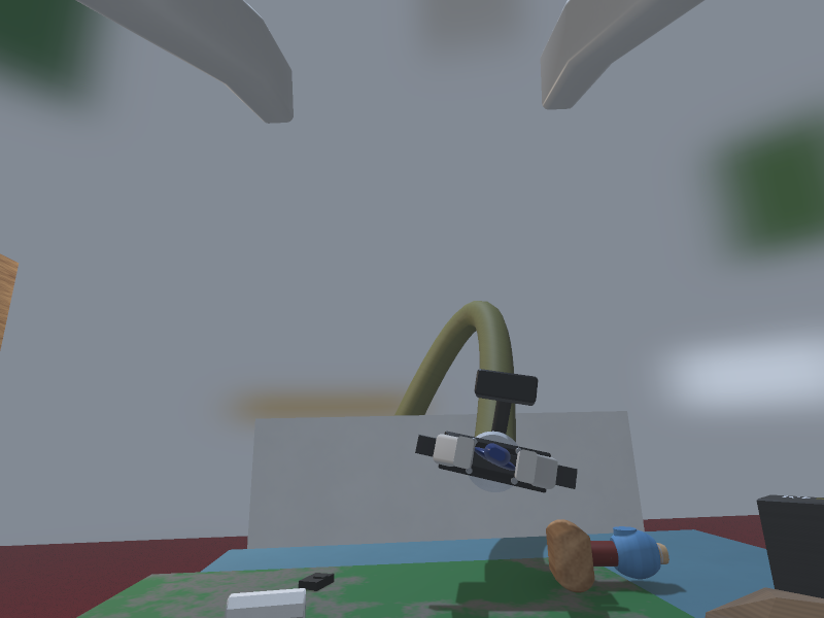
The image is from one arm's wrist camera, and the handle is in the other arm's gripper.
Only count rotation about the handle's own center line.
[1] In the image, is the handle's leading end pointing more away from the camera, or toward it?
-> toward
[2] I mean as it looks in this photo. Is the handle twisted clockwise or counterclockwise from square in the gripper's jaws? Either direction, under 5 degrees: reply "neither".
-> clockwise
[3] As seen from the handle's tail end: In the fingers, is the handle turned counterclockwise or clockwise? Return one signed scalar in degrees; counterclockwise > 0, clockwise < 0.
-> 14.0
